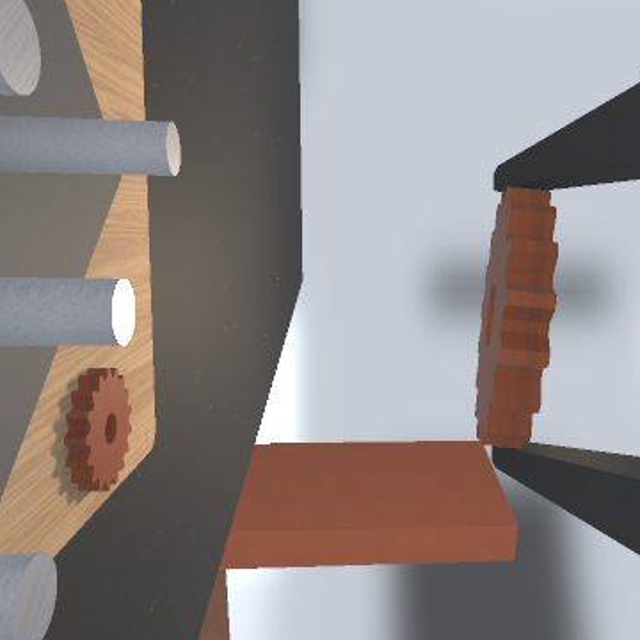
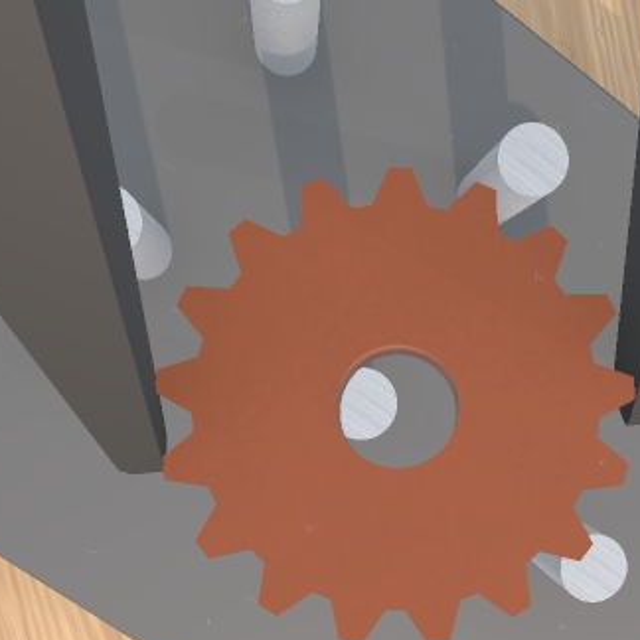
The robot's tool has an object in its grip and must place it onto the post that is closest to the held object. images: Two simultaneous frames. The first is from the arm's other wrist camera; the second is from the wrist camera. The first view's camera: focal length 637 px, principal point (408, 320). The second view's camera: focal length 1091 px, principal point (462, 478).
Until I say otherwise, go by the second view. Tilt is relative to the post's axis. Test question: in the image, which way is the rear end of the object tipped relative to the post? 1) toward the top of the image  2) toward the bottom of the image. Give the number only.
1
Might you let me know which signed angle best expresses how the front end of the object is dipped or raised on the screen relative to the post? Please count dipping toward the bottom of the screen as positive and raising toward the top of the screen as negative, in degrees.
+7°
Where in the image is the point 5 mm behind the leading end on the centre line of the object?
(397, 408)
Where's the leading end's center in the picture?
(398, 412)
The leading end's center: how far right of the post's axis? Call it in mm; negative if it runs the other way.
-0.3
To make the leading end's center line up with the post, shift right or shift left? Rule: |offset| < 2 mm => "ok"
ok
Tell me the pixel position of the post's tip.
(361, 403)
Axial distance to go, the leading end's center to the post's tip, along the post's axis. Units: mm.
74.0 mm
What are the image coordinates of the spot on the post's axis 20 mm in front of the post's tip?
(368, 408)
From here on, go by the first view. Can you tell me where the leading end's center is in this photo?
(490, 315)
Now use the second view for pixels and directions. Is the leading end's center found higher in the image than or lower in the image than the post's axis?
Higher
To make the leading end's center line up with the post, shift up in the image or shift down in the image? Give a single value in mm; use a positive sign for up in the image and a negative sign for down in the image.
-2.0
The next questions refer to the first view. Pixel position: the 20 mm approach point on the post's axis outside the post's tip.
(226, 313)
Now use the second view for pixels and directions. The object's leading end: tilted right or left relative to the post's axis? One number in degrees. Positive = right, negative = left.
6
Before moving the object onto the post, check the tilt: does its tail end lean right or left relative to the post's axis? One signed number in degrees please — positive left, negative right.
6
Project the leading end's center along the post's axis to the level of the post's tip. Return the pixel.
(359, 392)
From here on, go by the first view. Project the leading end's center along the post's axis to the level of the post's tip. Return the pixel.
(120, 312)
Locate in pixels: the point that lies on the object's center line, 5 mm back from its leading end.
(514, 318)
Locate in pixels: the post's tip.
(124, 312)
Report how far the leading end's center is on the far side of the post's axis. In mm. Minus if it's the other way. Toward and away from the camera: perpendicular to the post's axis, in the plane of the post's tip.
-2.0
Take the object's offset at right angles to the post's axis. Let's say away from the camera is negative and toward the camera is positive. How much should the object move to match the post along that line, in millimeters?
-2.0 mm
